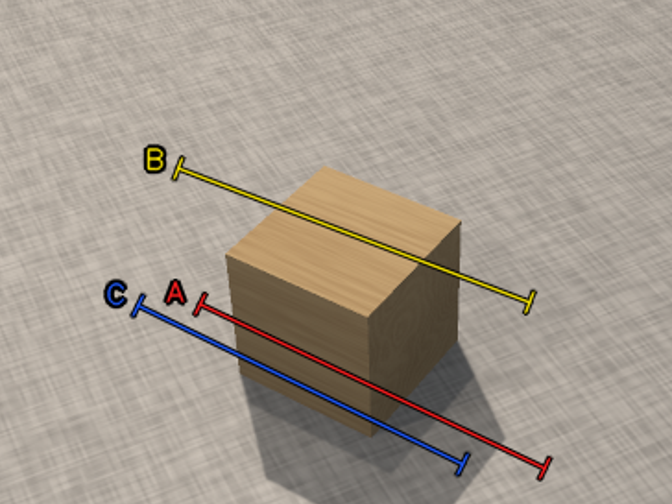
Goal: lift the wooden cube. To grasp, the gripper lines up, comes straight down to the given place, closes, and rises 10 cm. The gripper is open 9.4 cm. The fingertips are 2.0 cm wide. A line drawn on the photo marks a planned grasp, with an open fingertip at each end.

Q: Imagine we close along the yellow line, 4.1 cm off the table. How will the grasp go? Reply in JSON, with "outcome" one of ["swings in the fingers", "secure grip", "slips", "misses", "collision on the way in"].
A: {"outcome": "misses"}
